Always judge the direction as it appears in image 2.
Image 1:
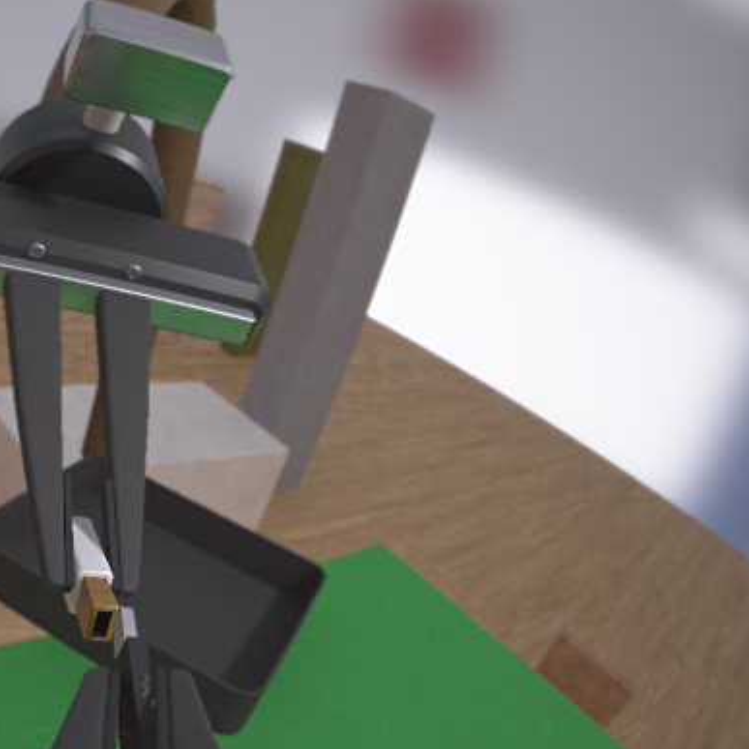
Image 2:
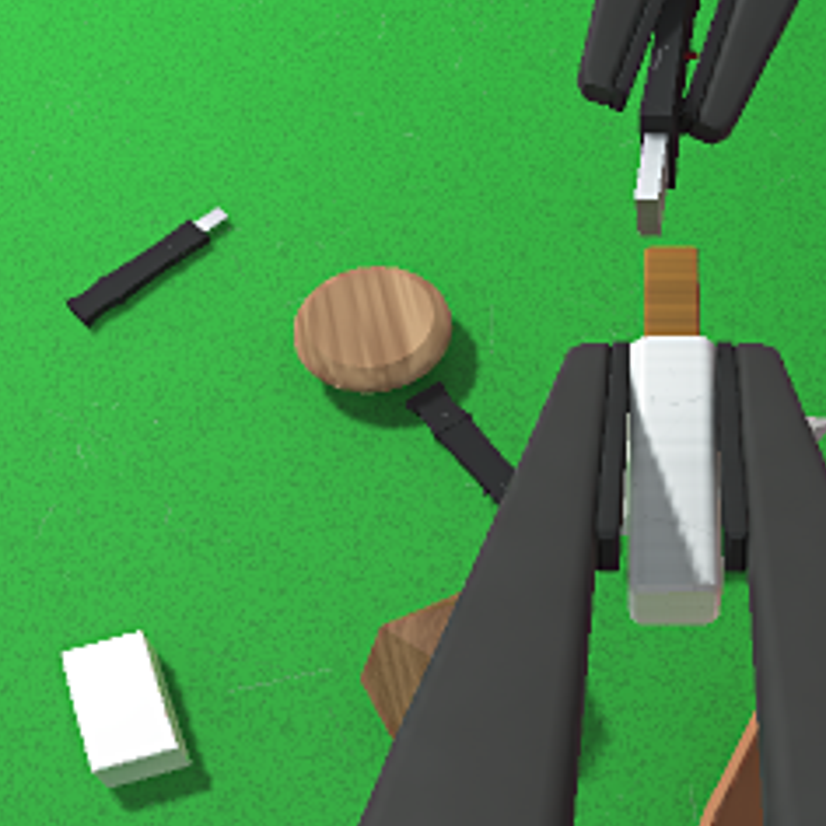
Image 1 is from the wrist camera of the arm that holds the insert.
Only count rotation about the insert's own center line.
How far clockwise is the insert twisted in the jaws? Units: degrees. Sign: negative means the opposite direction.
-18
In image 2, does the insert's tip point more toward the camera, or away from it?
Toward
